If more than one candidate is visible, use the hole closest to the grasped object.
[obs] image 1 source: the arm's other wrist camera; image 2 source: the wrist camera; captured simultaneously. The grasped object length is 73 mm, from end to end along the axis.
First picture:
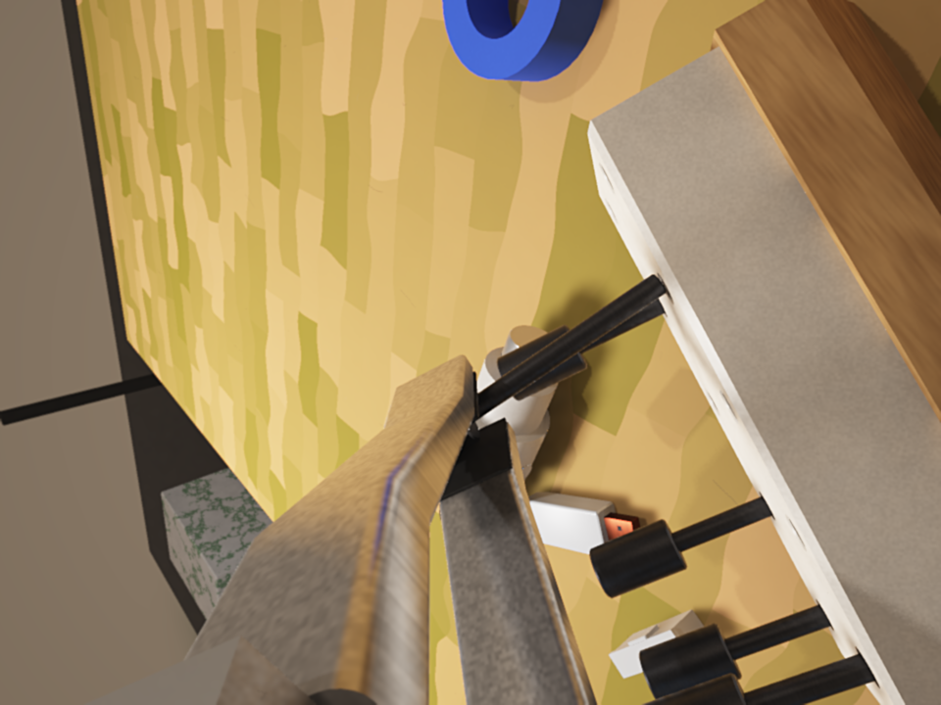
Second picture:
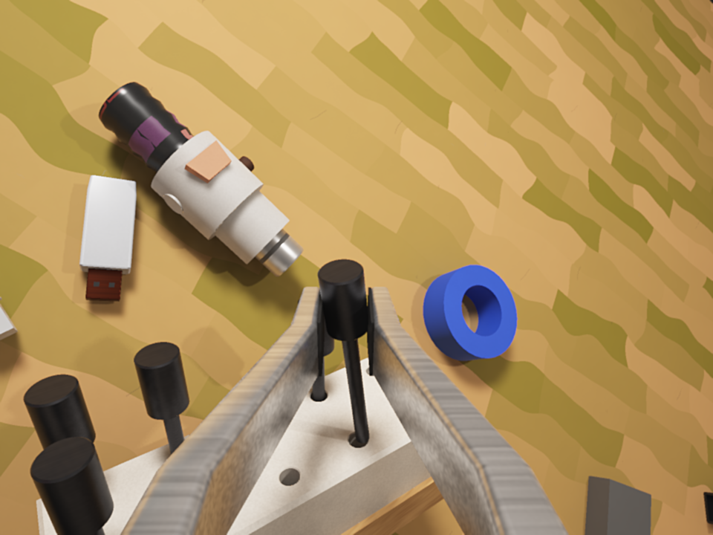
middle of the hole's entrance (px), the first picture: (665, 289)
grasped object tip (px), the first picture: (660, 282)
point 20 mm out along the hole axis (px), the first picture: (581, 331)
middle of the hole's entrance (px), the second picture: (358, 439)
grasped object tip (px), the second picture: (362, 437)
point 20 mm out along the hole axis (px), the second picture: (358, 397)
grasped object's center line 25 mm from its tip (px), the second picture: (356, 389)
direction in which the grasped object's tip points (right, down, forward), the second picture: [0.09, 0.84, 0.54]
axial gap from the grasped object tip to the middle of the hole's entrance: 0.5 mm
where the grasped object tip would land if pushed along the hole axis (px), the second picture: (362, 438)
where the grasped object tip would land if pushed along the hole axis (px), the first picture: (662, 281)
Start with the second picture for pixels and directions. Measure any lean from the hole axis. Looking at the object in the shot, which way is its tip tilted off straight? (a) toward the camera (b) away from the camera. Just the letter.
b
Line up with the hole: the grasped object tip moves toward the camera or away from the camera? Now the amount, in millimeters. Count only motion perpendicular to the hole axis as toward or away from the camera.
toward, 0.5 mm
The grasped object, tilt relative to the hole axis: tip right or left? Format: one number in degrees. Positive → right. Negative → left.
6
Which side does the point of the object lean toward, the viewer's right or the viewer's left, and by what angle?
The viewer's right, 6°
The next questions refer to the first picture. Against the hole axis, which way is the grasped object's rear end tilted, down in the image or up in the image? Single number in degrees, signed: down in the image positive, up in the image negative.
8
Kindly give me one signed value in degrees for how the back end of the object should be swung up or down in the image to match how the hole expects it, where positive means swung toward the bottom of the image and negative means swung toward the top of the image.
-8°
